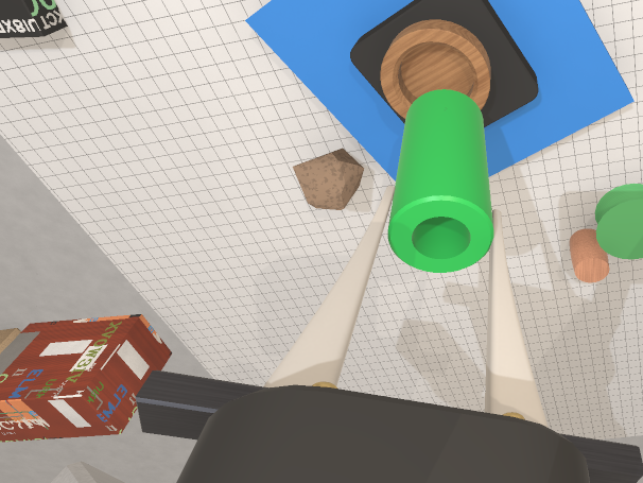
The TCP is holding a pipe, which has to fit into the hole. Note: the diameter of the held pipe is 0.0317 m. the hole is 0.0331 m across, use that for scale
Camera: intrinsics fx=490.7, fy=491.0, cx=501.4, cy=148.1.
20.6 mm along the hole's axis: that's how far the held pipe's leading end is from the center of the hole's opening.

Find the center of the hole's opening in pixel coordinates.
(435, 82)
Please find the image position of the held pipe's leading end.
(444, 123)
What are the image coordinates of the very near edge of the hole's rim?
(443, 47)
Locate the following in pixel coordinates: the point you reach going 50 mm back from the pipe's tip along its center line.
(442, 203)
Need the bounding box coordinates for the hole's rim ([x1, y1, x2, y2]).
[397, 46, 473, 115]
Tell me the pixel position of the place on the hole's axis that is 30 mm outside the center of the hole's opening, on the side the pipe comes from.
(426, 115)
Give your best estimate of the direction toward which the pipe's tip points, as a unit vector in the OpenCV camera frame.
[-0.08, -0.56, 0.82]
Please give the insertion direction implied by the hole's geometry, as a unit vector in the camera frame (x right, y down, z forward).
[0.00, -0.54, 0.84]
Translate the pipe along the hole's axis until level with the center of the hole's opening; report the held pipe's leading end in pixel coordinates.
(449, 100)
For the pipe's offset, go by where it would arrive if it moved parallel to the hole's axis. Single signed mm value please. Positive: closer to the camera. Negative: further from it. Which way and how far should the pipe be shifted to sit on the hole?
7
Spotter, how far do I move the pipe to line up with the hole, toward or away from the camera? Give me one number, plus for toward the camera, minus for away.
+7 mm
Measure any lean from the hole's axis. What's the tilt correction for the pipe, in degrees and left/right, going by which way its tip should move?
4.8° right
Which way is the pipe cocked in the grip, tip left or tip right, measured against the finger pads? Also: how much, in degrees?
left, 4.9°
